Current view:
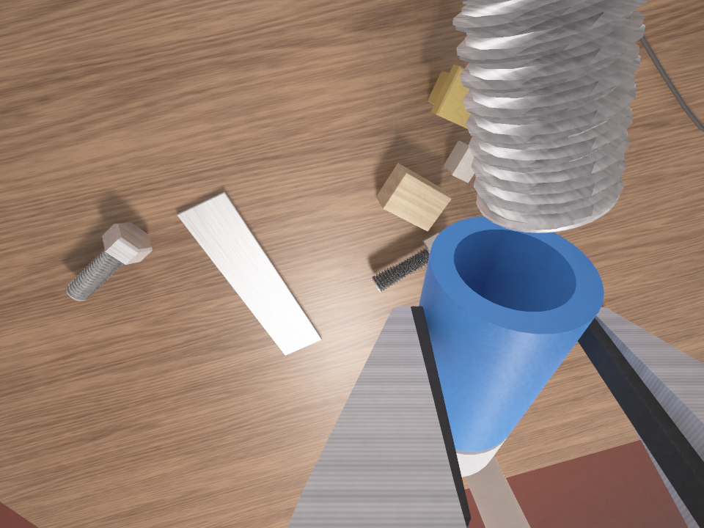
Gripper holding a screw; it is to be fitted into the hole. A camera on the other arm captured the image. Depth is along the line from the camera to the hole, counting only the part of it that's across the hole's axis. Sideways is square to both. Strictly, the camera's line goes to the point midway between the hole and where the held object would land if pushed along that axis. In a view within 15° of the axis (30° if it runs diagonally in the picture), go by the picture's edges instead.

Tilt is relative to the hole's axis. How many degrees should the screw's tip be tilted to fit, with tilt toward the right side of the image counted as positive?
-18.1°
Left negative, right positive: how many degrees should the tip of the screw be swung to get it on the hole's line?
-18.1°
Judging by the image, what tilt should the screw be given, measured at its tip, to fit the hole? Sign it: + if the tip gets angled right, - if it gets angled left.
-18.1°
